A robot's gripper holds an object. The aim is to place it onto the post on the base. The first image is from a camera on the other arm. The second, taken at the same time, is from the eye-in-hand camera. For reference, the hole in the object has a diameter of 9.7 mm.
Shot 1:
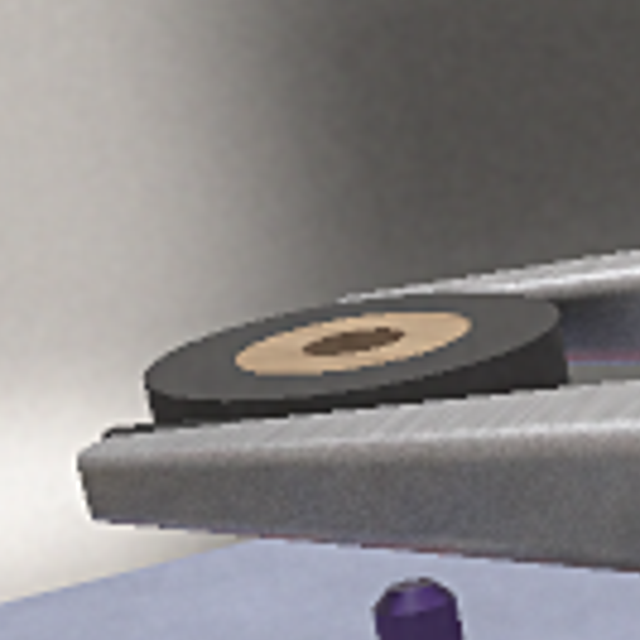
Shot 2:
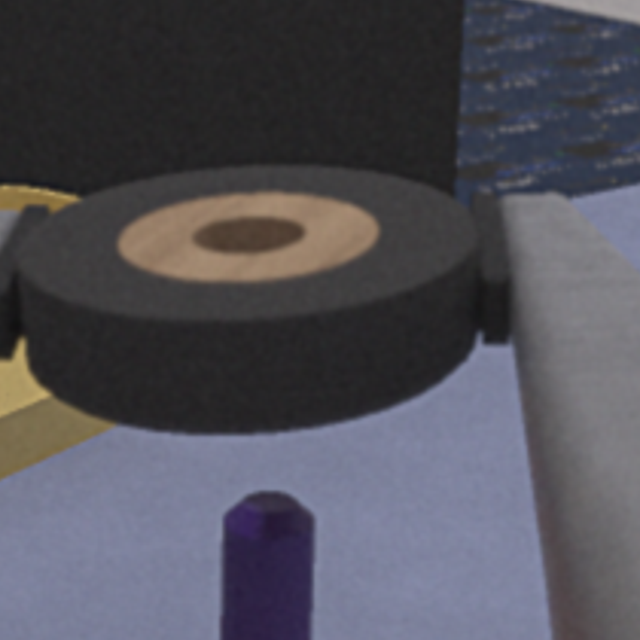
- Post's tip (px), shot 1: (409, 585)
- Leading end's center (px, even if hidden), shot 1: (372, 443)
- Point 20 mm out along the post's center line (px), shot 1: (367, 383)
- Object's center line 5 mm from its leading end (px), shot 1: (363, 392)
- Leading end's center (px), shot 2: (255, 343)
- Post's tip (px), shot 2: (269, 501)
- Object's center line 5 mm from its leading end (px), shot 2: (252, 289)
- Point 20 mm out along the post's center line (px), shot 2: (275, 282)
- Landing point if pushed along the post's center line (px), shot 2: (251, 501)
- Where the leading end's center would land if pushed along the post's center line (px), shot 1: (403, 590)

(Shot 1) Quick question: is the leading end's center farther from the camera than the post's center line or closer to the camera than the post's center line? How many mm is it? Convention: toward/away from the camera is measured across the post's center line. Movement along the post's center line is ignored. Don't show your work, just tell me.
Closer, 1.4 mm

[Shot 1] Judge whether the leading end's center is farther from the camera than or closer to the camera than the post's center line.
Closer

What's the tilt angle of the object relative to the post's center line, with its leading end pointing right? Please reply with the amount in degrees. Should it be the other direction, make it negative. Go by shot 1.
-1.2

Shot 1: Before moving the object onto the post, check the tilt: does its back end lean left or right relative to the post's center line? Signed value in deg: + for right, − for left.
1.2

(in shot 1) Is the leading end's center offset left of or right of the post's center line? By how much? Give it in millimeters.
Left, 0.7 mm

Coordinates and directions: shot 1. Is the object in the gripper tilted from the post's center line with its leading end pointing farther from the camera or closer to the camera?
Farther

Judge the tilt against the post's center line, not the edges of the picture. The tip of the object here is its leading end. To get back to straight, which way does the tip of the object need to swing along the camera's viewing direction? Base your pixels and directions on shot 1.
Toward the camera

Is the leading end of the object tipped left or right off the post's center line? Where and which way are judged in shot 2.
Right

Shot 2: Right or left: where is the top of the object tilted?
left

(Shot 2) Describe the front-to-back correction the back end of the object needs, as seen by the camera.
Leaning away from the camera
